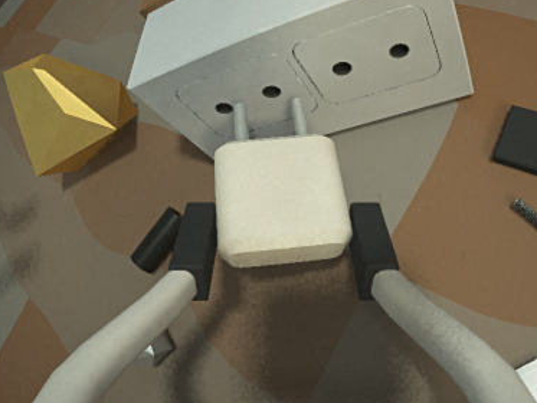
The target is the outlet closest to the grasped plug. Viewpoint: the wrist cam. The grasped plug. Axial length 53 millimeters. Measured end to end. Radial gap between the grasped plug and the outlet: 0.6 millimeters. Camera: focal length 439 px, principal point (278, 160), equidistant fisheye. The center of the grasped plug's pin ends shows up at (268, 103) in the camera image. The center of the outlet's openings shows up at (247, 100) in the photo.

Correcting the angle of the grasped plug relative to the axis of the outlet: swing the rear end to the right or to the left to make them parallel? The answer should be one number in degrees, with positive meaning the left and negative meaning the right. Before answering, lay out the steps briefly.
Tip at (268, 103)
50 mm back along its center line: (285, 244)
If it were straight, that would be at (265, 246)
The difference has a component of 19.6 px to the right
At about 3.66 px/mm, that's 19.6 / 3.66 = 5.4 mm
Its rear end leans asin(5.4 / 50) = 6° that way, so its tip points to the left
So: 6
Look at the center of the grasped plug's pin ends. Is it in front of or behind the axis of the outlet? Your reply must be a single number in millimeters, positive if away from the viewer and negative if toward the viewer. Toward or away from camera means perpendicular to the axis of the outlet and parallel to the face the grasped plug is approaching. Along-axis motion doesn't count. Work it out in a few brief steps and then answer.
Tip at (268, 103), outlet at (247, 100)
Gap along the axis ≈ 3.7 mm
Pushed straight in, it lands at (268, 94)
Its miss has a component of 6.4 px toward the viewer
Scale that way ≈ 1.87 px/mm
Offset = 6.4 / 1.87 = 3.4 mm
So: -3.4
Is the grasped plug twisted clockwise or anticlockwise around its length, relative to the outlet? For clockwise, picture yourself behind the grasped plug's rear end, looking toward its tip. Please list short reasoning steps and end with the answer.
Across its tip, its midline runs from (233, 106) to (302, 100)
Matched to the outlet, that would run from (238, 115) to (299, 90)
So it's rolled about 28° clockwise
So: clockwise
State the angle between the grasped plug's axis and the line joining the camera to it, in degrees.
50°
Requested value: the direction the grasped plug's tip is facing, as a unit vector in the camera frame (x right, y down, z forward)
[-0.11, -0.84, 0.53]
